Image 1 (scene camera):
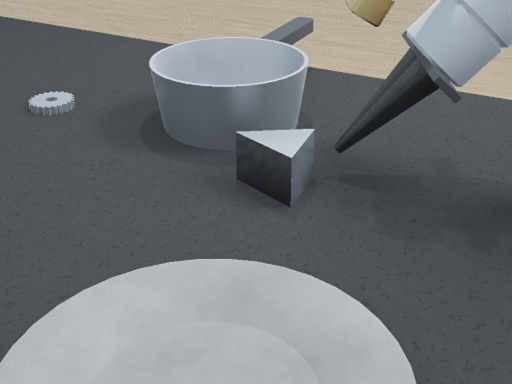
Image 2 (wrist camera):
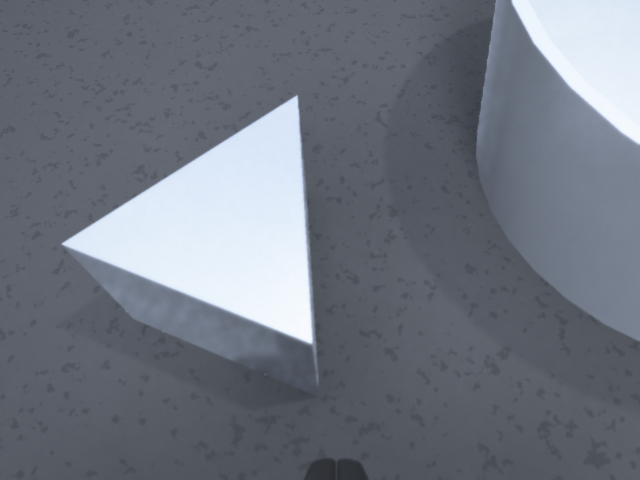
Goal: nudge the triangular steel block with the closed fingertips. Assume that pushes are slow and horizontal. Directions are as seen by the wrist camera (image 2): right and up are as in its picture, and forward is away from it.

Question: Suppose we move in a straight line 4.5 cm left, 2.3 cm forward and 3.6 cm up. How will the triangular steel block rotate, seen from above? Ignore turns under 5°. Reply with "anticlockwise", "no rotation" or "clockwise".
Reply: clockwise

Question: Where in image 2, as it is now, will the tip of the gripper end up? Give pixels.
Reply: [148, 278]
